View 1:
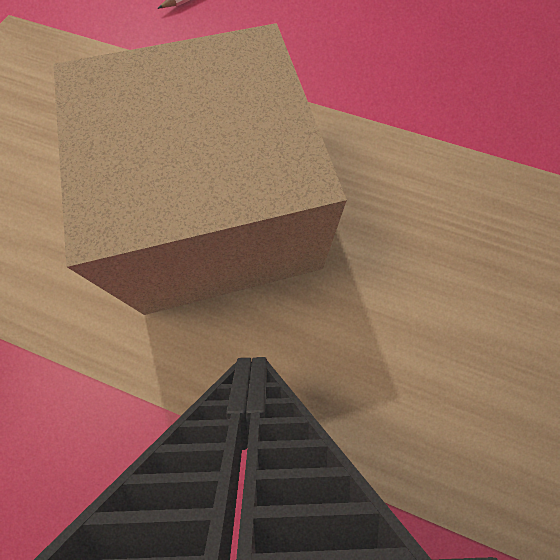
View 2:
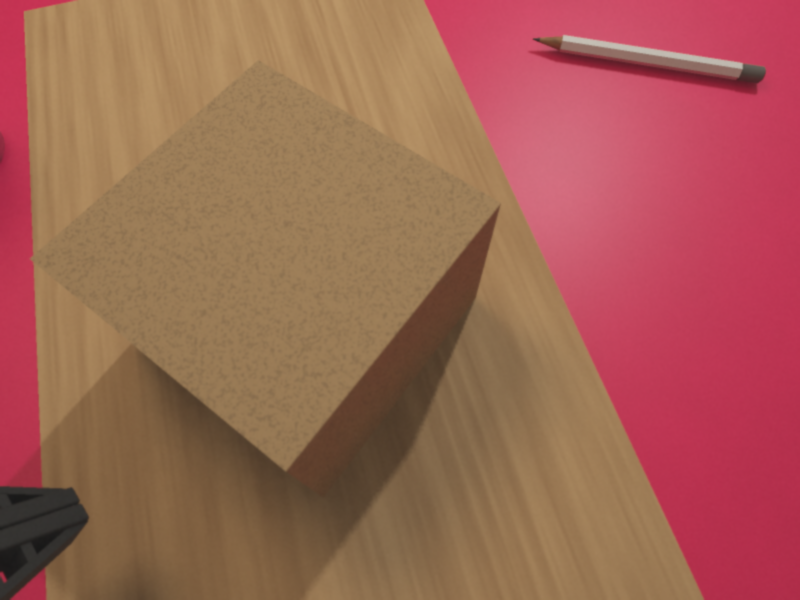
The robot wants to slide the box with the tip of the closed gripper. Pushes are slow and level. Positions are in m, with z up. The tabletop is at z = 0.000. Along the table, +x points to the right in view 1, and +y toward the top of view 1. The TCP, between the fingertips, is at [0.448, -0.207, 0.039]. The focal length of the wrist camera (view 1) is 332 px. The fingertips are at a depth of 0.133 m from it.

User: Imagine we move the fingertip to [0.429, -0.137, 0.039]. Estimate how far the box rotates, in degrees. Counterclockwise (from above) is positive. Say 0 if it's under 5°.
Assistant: 0
